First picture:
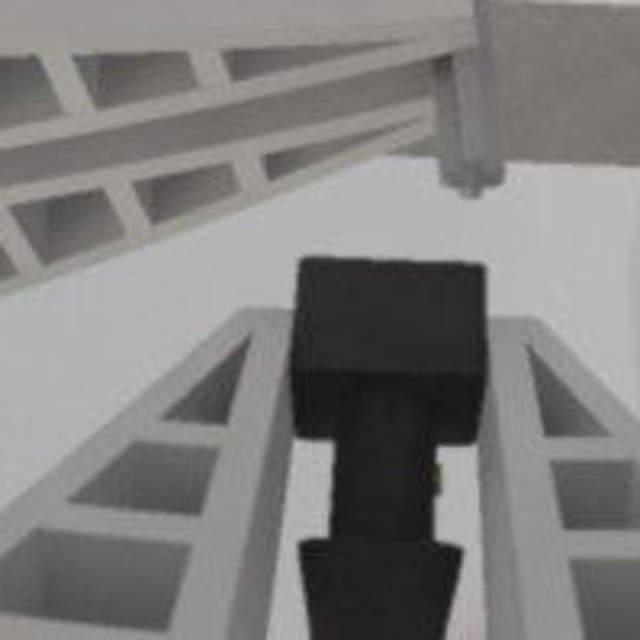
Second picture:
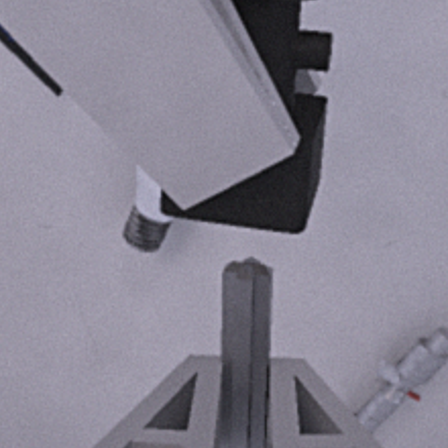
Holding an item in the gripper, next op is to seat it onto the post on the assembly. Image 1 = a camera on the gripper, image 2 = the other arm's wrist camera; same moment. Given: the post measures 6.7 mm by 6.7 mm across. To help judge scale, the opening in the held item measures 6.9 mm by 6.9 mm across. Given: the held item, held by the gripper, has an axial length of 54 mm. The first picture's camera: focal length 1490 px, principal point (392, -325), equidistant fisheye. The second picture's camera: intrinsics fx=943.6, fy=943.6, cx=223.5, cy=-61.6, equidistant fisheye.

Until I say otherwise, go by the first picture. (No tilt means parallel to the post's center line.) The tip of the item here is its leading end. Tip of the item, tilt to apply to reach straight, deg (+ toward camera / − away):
-3°
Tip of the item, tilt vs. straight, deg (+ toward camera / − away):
3°
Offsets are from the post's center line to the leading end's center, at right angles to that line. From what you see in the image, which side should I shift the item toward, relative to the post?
The right
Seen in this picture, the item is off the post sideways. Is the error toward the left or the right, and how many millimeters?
Toward the left, 8.8 mm
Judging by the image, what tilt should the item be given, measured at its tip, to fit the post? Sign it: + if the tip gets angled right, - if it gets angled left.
-4°
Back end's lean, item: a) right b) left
b
